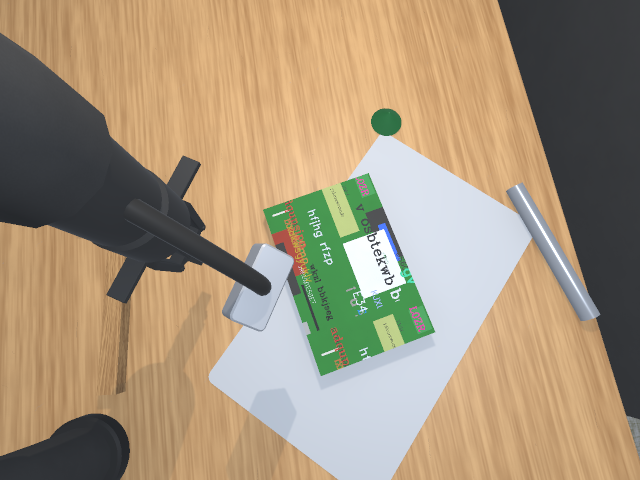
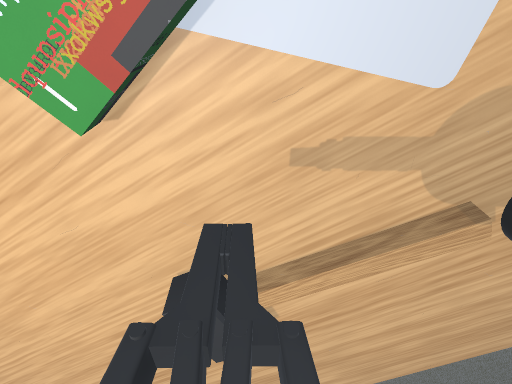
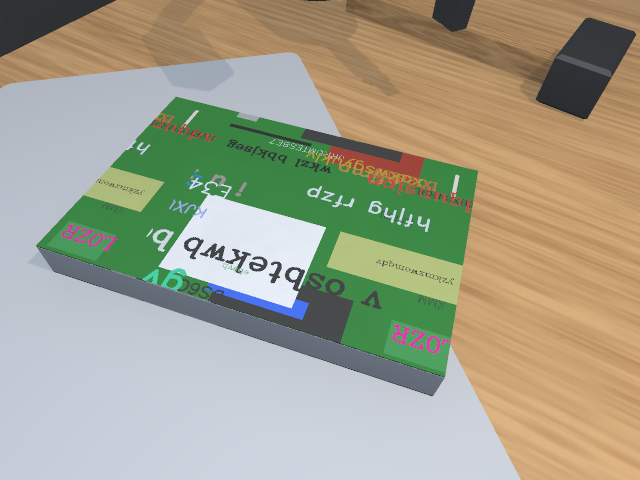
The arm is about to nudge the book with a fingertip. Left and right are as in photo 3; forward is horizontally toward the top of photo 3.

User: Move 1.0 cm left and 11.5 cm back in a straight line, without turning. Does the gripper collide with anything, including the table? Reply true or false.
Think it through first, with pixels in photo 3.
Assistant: Path of the gripper's tip: (448, 22) to (469, 130)
Height above the table: 7.5 cm to 7.5 cm
Nothing is in the way.
Answer: false
